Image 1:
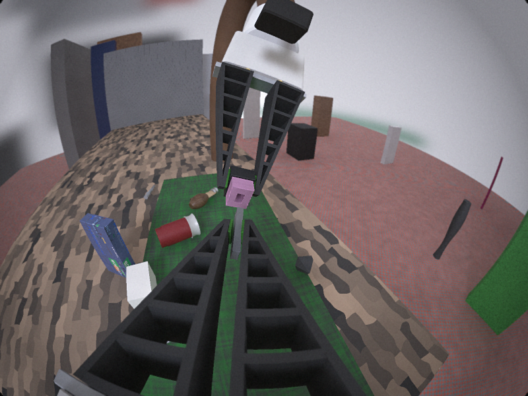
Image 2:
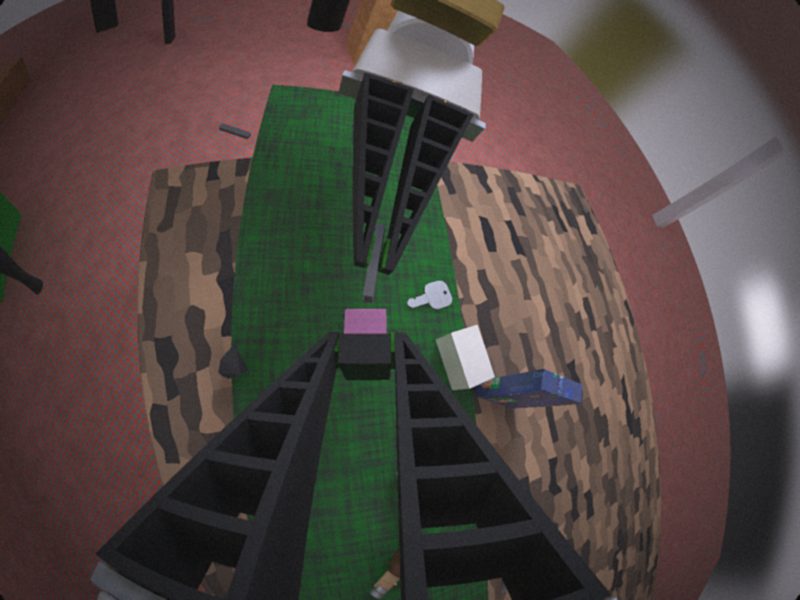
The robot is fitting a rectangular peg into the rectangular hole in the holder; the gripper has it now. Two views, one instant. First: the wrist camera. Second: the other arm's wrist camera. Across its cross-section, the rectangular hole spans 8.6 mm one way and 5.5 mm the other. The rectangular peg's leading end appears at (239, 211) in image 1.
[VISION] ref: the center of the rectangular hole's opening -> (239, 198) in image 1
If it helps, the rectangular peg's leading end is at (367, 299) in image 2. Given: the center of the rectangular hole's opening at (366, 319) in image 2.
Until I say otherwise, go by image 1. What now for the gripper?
Swing the rectangular peg's back end 6° right and 9° to the far side, pivoting on its leading end. Roll it 2° clockwise, as seen from its back end. Move the rectangular peg 0.7 mm right and 1.9 mm to the near side. Then slide it straight in.

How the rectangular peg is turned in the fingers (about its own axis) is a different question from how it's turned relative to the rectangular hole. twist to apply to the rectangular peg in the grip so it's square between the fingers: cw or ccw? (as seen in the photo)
ccw

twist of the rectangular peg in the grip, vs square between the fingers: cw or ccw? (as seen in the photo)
cw
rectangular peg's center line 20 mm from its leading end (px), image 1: (237, 230)
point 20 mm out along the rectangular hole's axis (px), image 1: (240, 219)
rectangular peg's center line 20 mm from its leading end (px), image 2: (374, 261)
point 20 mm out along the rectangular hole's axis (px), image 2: (367, 281)
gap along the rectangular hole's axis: 11.2 mm
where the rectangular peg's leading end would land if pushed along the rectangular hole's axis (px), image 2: (367, 321)
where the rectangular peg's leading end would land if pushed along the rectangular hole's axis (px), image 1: (238, 200)
